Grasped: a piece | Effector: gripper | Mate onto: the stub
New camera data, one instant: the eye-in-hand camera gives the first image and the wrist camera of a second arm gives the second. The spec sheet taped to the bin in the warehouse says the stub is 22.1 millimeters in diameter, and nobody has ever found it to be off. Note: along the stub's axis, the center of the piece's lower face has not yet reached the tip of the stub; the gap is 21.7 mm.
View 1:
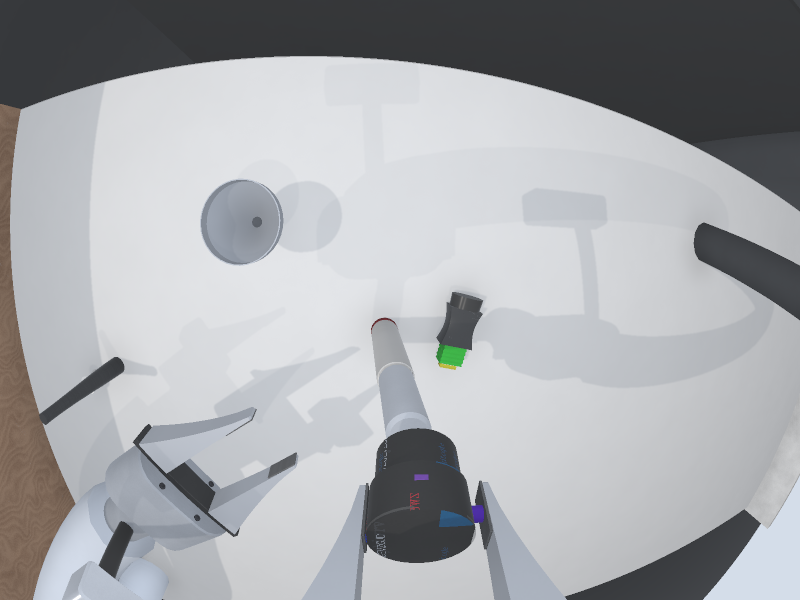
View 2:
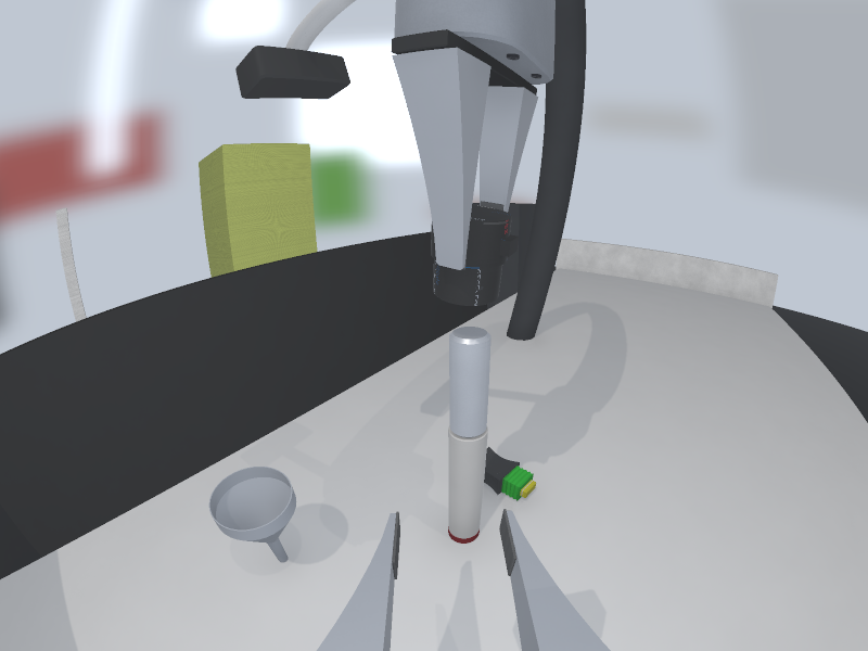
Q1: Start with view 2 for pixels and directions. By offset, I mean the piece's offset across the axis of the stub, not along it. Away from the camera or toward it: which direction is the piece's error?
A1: Away from the camera.
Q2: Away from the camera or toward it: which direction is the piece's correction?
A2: Toward the camera.
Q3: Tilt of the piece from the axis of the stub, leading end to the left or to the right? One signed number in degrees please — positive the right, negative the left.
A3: -5
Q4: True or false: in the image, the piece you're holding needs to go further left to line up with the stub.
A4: False
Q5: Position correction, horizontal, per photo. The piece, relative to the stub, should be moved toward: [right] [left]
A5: Right
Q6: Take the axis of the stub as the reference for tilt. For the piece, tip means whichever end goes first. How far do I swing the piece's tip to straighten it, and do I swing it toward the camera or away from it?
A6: 9°, toward the camera
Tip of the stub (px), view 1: (409, 434)
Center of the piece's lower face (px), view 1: (416, 457)
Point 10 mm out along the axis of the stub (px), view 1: (412, 446)
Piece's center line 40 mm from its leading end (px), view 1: (420, 537)
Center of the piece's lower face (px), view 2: (465, 291)
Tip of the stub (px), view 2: (469, 332)
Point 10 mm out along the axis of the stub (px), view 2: (470, 314)
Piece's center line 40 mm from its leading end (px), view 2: (471, 213)
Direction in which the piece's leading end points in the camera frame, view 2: [-0.03, 0.86, 0.52]
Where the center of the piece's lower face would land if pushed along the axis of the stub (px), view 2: (465, 331)
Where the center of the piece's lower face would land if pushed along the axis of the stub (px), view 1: (409, 429)
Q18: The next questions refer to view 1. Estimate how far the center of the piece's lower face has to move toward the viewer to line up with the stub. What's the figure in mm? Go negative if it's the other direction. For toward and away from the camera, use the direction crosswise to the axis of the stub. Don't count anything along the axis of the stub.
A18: -2
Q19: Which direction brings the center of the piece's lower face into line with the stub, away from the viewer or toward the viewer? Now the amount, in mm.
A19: Away, 2 mm
